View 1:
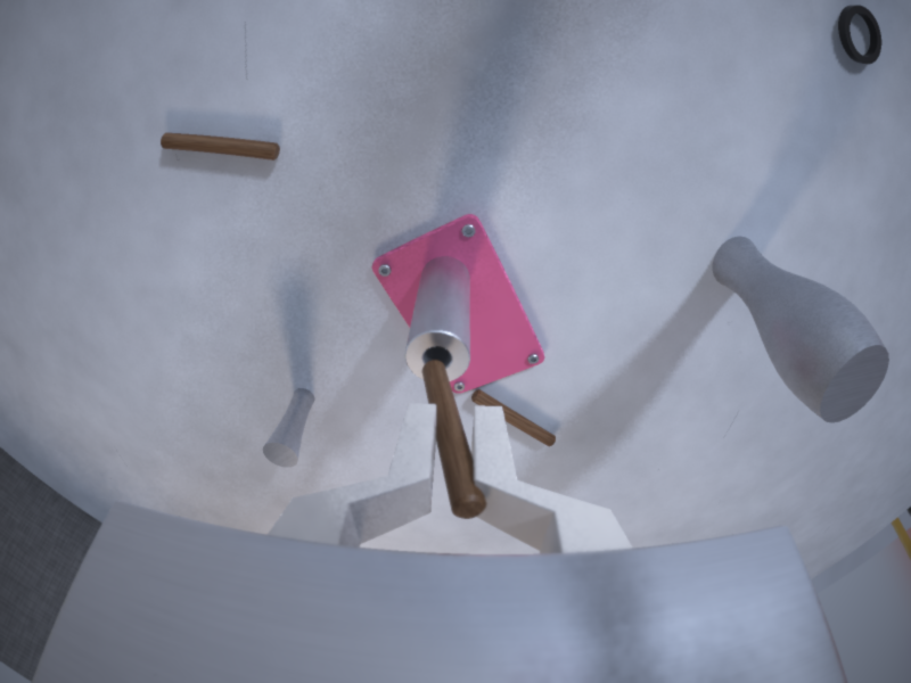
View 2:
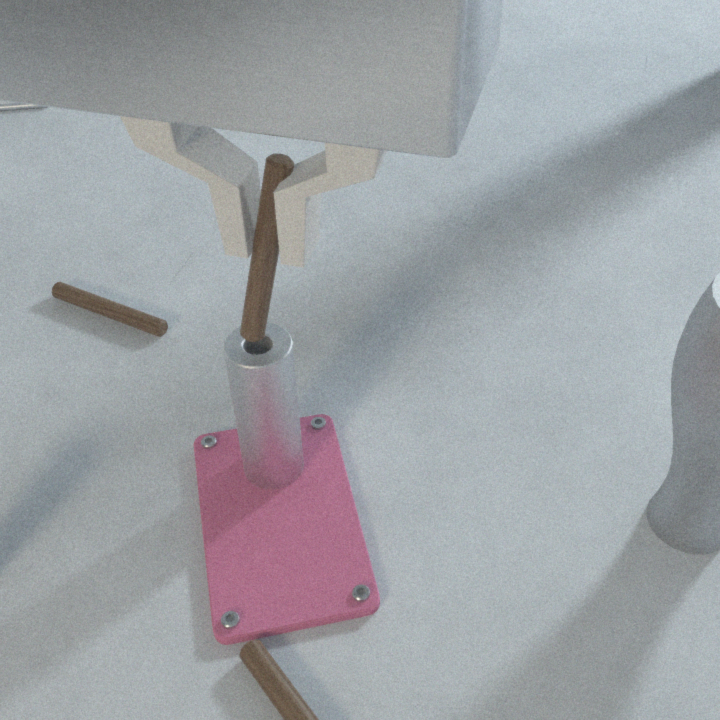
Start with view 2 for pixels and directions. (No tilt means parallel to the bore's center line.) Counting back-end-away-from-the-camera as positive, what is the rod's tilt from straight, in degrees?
2 degrees
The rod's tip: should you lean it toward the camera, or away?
away
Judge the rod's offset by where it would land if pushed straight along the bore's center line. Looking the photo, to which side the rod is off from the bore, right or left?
Left
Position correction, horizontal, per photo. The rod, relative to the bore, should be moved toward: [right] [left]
Right
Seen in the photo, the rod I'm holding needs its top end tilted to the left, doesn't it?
Yes
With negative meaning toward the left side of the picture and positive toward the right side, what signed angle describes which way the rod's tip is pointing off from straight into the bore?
-13°
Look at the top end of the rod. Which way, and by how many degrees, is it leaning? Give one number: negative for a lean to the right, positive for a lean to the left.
-13°
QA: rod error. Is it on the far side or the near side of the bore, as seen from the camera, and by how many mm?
Near side, 0.7 mm
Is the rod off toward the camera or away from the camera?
toward the camera
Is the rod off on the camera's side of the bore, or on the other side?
the camera's side
